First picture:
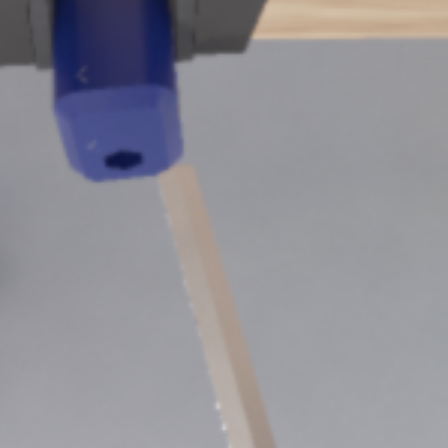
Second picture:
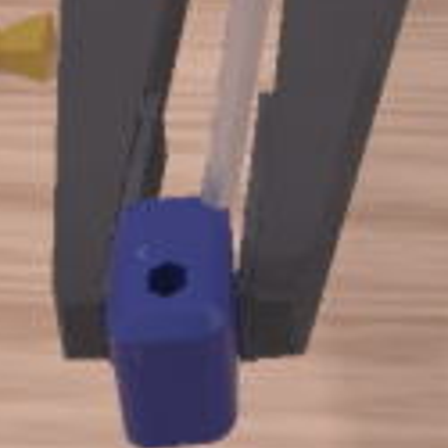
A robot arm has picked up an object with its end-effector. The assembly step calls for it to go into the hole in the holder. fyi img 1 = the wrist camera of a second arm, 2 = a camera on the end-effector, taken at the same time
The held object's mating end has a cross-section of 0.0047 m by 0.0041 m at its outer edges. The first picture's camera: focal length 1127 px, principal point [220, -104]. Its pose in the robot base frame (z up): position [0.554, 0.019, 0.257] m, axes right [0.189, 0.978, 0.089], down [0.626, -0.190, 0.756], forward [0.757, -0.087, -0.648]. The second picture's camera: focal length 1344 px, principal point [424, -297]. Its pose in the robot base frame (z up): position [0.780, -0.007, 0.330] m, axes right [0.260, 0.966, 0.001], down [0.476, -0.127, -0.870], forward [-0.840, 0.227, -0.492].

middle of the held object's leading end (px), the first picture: [175, 173]
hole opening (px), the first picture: [123, 160]
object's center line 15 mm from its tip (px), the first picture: [211, 301]
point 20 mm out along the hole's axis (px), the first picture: [132, 329]
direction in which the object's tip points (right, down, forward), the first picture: [-0.27, -0.73, 0.63]
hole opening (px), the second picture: [166, 279]
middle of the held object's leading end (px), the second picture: [218, 195]
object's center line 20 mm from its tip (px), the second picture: [238, 73]
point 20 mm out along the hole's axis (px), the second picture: [152, 158]
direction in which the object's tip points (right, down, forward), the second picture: [-0.19, 0.86, 0.47]
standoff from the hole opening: 5.7 mm
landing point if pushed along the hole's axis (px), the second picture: [221, 228]
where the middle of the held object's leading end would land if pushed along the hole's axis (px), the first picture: [171, 127]
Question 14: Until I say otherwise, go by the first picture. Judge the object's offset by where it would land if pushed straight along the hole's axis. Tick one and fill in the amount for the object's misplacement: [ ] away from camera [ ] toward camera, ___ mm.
Toward camera, 6.9 mm
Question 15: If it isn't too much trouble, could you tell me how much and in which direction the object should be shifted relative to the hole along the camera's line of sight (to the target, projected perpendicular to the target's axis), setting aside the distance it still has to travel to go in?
6.9 mm away from the camera
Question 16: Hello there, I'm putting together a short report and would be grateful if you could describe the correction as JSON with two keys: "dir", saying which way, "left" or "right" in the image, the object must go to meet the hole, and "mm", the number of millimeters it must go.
{"dir": "left", "mm": 5.8}
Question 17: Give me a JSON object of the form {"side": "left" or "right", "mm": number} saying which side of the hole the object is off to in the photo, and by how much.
{"side": "right", "mm": 5.8}
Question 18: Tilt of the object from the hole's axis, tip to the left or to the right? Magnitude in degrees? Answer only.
left, 10 degrees
